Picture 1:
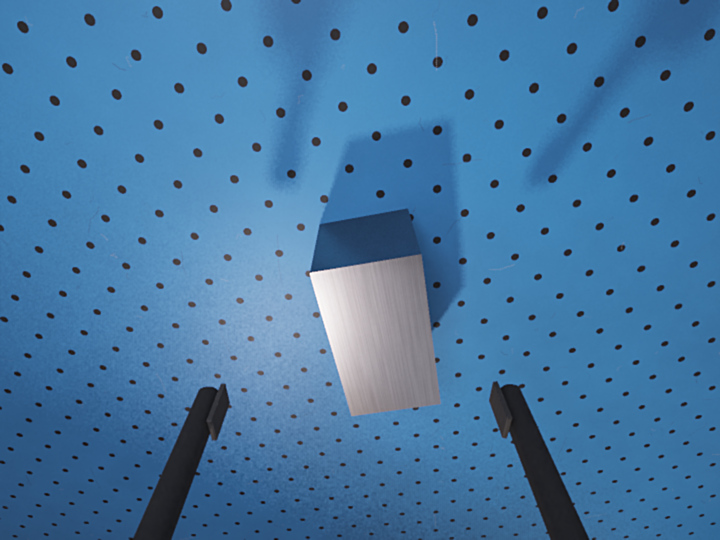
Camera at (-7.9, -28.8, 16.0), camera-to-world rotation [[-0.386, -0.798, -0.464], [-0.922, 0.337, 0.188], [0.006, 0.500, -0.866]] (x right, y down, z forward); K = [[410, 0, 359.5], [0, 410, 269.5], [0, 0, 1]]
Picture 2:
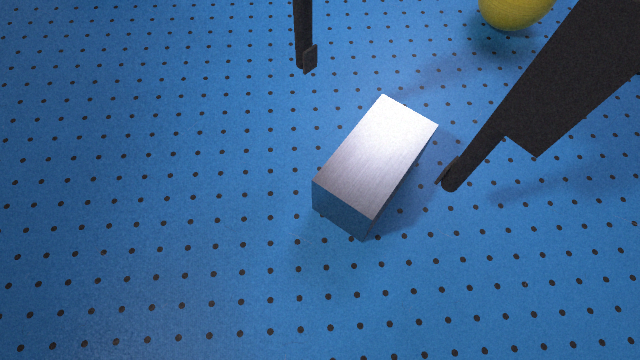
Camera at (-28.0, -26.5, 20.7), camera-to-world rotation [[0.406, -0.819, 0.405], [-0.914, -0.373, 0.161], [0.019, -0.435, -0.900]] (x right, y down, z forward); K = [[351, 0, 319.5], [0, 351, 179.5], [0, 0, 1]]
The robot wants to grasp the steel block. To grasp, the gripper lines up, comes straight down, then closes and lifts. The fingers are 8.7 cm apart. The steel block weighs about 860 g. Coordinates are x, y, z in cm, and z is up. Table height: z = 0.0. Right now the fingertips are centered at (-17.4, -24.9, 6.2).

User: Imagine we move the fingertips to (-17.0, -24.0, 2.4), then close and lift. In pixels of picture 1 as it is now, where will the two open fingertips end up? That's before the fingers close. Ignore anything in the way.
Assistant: (229, 320) and (440, 319)

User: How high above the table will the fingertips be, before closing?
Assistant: 2.4 cm

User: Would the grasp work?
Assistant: Yes
